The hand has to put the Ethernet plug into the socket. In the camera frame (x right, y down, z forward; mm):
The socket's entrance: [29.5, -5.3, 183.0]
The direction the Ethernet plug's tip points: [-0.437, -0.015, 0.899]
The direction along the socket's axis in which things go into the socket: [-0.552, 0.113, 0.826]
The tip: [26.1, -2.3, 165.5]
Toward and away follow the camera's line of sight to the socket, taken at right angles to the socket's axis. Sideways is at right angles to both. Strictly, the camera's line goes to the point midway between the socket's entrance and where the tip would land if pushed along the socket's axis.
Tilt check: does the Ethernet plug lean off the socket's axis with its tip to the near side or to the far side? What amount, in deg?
9° to the far side

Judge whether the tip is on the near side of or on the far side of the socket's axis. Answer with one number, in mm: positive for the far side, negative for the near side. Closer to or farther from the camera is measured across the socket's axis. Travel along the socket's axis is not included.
-13

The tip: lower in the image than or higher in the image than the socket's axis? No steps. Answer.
lower

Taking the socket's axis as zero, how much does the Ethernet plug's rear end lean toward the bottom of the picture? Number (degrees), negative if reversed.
6
